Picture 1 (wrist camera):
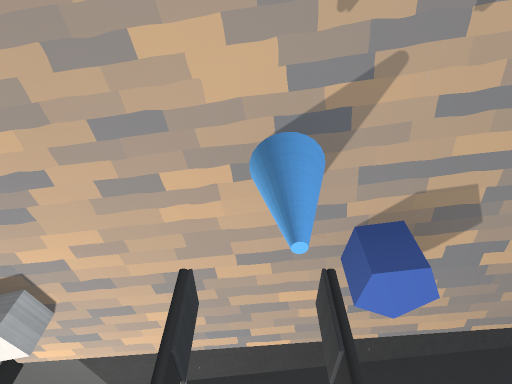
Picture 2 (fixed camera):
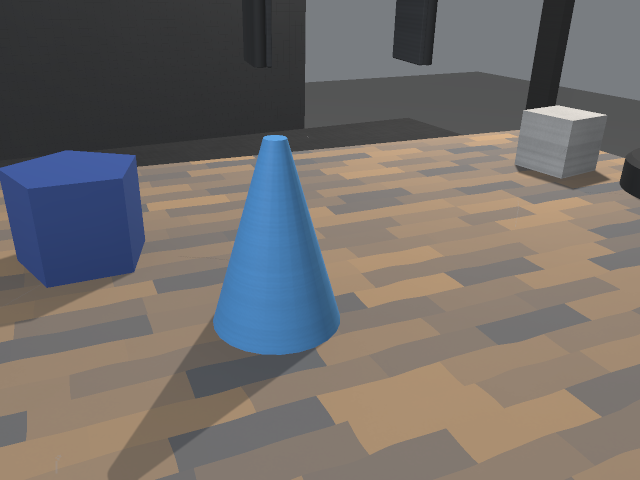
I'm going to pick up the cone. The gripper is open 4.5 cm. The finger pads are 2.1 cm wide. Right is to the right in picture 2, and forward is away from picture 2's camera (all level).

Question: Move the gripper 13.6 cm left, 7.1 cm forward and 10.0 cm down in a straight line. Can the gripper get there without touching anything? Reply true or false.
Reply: false
